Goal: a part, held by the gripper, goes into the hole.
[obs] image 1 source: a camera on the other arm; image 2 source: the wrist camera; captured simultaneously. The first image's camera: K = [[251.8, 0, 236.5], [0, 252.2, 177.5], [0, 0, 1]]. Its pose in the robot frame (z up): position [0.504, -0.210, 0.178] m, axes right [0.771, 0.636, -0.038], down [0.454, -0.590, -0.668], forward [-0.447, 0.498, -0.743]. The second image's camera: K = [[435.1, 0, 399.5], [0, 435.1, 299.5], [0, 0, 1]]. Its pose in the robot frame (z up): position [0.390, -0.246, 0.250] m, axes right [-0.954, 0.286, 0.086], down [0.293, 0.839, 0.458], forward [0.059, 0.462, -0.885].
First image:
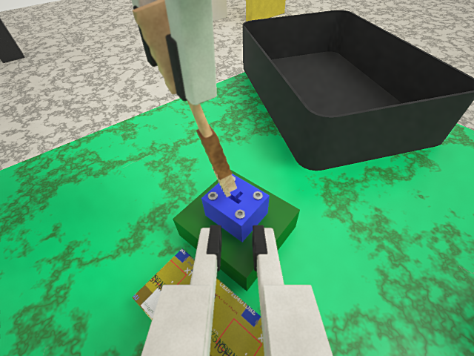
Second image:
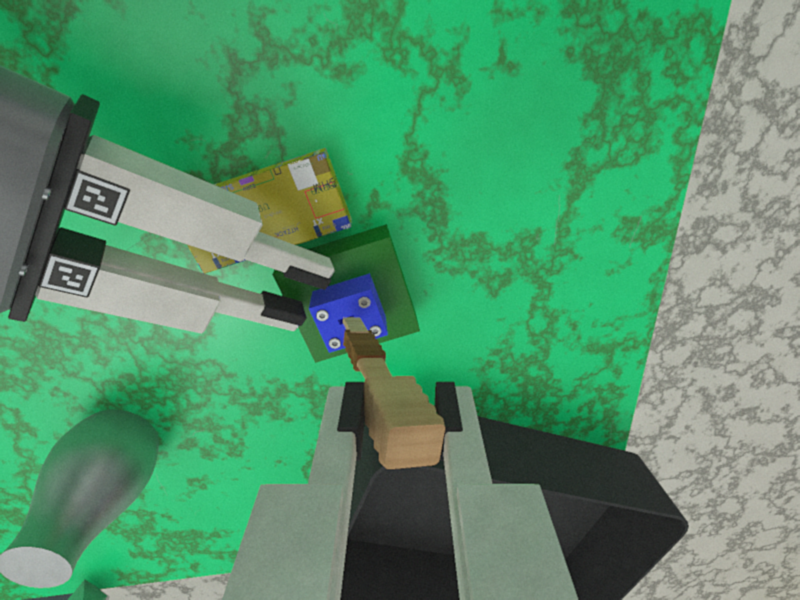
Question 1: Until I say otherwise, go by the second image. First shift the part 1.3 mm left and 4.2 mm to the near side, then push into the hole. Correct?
No. That move goes the wrong way. Swing the part's back end 11° left and 9° to the far side, pivoting on its tip. Roll it 26° counterclockwise, as seen from its back end. Move the part 1.3 mm left and 4.2 mm to the far side. Then push it straight in.
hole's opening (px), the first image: (237, 196)
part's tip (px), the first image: (230, 190)
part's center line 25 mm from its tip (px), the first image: (218, 161)
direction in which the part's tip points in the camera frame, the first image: [0.27, 0.71, 0.65]
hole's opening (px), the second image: (348, 324)
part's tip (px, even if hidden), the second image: (350, 325)
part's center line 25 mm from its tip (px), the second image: (361, 344)
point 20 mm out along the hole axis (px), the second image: (347, 344)
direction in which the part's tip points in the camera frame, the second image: [-0.29, -0.31, 0.90]
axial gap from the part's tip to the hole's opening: 7.7 mm
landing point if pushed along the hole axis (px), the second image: (351, 317)
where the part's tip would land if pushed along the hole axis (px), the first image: (231, 197)
